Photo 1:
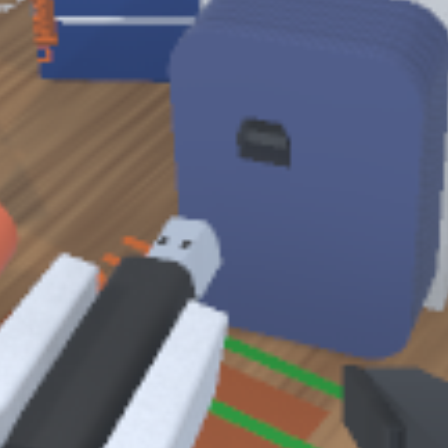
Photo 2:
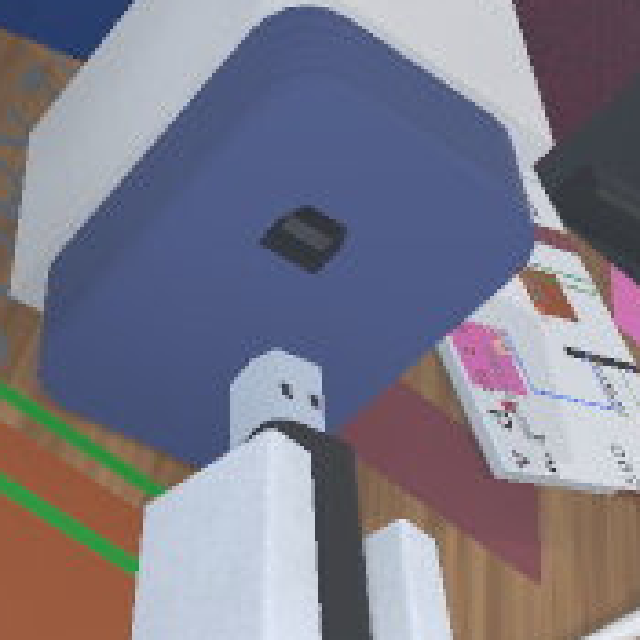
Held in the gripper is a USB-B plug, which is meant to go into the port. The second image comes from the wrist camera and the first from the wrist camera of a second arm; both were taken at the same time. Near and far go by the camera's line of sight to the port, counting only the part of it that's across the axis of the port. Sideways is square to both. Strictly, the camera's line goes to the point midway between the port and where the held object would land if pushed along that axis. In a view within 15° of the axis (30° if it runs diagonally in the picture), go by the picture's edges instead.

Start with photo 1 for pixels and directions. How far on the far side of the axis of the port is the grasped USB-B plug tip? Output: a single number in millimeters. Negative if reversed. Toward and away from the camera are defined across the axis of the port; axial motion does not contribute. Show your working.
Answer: Photo 1: tip at (193, 238), port at (263, 141)
Photo 2: tip at (279, 376), port at (306, 238)
Let g be the gap along the axis, d the offset away from photo 1's camera, and s the offset to the right in photo 1
s ≈ -1.4 mm
In photo 1 it looks 17.2 mm out along the axis: 0.65 g + 0.76 d = 17.2
In photo 2 it looks -4.2 mm across the axis (right is positive): -0.93 d + 0.36 s = -4.2
Solving: g = 21.8 mm, d = 4.0 mm
So: 4.0
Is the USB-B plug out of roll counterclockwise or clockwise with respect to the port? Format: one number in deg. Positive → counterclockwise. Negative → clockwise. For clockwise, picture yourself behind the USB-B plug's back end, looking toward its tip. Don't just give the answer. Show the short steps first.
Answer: Across its tip, its midline runs from (168, 234) to (218, 241)
Matched to the port, that would run from (167, 232) to (218, 243)
So it's rolled about 6° counterclockwise
So: 6
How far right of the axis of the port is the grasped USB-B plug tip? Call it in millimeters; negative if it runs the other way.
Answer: -1.4
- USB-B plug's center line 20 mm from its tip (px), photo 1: (138, 328)
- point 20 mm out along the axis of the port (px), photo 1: (216, 219)
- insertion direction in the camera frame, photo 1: [0.40, -0.60, 0.69]
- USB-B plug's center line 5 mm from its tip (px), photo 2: (281, 411)
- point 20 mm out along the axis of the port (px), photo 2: (317, 360)
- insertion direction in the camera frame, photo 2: [-0.07, -0.71, 0.70]
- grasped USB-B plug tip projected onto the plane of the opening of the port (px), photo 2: (271, 242)
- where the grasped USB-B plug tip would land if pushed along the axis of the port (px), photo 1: (245, 153)
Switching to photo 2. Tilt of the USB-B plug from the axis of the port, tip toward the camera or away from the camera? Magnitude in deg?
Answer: toward, 1°
